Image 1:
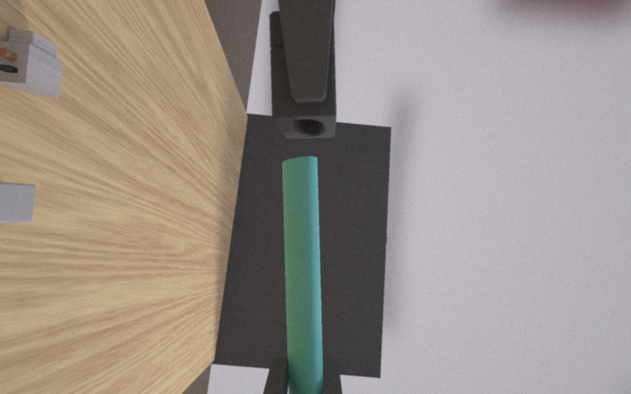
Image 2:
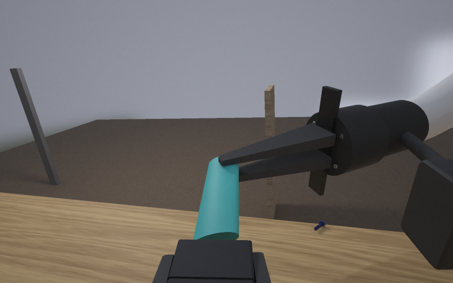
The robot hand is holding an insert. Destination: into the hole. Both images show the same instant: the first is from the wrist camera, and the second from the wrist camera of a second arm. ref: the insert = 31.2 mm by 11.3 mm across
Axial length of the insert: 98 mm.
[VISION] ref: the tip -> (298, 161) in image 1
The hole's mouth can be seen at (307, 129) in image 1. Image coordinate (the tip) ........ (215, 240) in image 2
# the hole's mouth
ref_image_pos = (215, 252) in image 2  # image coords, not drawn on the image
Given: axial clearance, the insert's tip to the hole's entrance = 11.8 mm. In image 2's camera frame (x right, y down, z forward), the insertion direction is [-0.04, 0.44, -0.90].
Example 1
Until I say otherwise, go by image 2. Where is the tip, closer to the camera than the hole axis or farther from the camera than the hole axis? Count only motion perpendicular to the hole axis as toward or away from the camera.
Farther

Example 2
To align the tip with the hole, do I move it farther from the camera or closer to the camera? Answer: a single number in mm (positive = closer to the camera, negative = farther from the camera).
4

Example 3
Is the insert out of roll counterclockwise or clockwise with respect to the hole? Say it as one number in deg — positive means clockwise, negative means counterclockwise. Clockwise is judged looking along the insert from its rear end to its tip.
19

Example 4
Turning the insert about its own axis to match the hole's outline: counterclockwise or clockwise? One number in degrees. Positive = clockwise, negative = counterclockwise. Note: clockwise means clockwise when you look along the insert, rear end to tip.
-19

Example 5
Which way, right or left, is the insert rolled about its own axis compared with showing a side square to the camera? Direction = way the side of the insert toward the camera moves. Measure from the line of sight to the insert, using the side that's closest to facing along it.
Left

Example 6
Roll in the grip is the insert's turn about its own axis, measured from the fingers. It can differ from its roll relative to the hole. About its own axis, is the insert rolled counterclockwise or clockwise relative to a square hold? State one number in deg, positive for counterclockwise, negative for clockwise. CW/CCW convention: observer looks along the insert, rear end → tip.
-19

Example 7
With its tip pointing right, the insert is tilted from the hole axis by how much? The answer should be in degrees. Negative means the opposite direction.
0
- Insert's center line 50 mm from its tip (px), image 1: (302, 291)
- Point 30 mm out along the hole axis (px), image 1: (309, 208)
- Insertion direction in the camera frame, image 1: [-0.03, -1.00, -0.01]
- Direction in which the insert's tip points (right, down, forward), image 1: [-0.03, -1.00, -0.01]
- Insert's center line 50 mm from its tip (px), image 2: (220, 190)
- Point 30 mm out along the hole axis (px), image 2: (219, 214)
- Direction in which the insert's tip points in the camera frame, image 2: [-0.04, 0.44, -0.90]
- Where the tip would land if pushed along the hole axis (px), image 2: (213, 257)
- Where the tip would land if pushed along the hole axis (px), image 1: (297, 130)

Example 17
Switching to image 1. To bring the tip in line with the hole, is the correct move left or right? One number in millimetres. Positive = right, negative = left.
4
